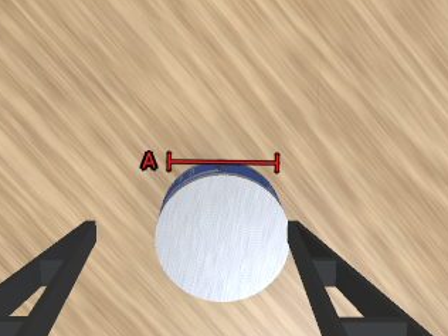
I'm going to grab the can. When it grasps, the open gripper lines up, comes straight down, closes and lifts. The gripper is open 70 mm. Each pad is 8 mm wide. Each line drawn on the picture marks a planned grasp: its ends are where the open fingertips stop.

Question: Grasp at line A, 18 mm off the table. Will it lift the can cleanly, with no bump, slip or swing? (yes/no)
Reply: no
